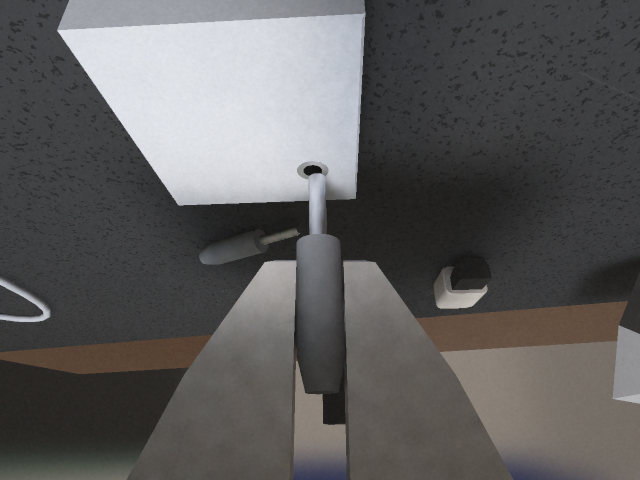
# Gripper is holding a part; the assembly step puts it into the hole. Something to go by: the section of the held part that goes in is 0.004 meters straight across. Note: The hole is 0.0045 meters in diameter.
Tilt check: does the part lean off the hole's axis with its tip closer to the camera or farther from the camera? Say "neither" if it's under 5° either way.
neither

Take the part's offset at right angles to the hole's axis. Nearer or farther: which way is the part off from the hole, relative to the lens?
Farther

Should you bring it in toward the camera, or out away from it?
In toward the camera

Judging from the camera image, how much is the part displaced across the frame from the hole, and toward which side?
1.0 mm toward the right

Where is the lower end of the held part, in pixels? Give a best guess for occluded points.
(316, 176)

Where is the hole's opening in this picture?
(312, 170)

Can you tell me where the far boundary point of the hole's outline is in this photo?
(312, 176)

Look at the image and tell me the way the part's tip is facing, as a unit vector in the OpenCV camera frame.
[-0.02, -0.90, 0.44]

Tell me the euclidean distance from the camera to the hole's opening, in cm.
9.9 cm

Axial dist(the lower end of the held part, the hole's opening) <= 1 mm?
yes

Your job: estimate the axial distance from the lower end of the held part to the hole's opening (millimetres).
0.2

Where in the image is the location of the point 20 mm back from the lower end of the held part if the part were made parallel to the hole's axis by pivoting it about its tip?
(317, 251)

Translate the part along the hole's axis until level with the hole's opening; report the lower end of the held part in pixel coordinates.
(316, 175)
